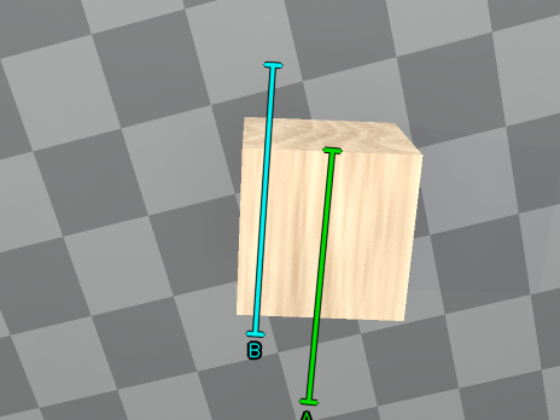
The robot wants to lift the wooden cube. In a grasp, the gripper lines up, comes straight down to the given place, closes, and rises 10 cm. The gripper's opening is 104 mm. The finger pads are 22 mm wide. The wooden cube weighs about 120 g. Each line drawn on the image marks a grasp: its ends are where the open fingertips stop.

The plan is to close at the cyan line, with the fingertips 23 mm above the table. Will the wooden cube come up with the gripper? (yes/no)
yes
